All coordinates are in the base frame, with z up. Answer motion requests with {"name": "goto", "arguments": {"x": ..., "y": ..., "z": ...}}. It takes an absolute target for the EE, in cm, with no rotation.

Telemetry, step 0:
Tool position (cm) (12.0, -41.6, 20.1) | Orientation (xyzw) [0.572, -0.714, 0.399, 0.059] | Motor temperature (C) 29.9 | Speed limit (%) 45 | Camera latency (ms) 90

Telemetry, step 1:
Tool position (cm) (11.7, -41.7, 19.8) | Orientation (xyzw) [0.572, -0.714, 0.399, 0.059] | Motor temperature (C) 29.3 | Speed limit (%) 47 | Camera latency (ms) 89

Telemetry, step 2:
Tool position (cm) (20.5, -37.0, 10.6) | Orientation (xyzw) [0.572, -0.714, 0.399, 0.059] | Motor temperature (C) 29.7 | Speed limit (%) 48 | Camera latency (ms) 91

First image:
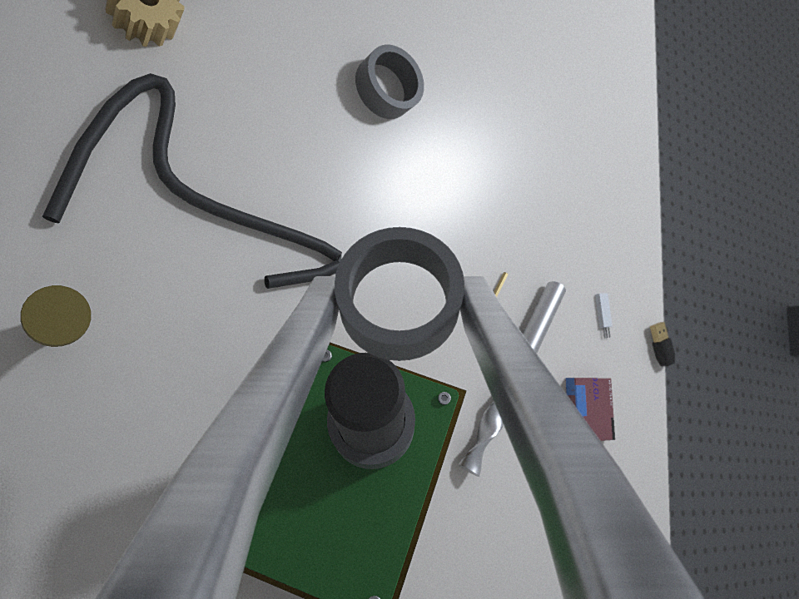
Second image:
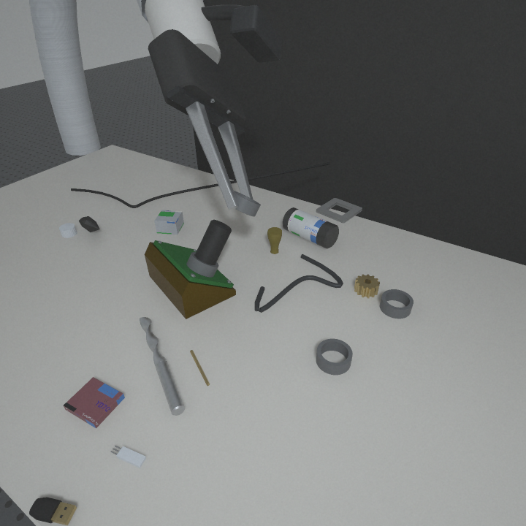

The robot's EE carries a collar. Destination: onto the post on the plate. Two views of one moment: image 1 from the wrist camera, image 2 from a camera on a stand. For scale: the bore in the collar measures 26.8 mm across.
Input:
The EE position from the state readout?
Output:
(20.5, -37.0, 10.6)
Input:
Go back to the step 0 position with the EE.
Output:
{"name": "goto", "arguments": {"x": 12.0, "y": -41.6, "z": 20.1}}
